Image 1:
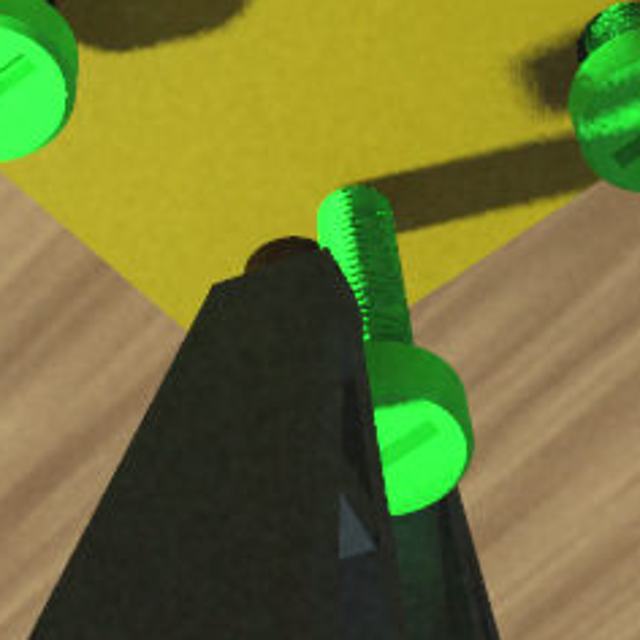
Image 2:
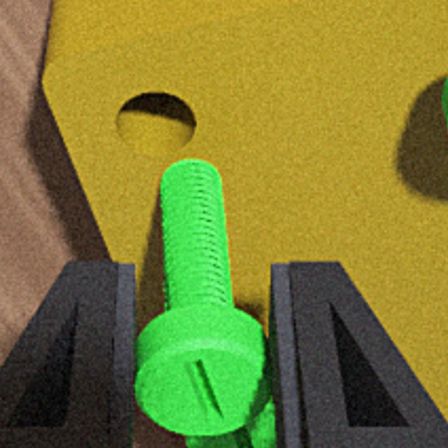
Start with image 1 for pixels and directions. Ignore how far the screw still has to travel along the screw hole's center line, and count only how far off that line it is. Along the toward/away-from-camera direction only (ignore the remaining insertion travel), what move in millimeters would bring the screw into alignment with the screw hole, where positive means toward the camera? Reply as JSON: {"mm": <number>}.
{"mm": -5.2}
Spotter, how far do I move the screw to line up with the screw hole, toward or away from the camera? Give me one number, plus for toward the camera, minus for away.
-5.2 mm
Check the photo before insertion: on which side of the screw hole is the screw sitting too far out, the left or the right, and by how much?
The right, 5.4 mm
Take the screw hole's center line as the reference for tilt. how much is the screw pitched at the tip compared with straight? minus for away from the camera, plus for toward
-2°
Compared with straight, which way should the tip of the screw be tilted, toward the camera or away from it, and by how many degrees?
Toward the camera, 2°
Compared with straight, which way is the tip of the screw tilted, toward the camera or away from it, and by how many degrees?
Away from the camera, 2°
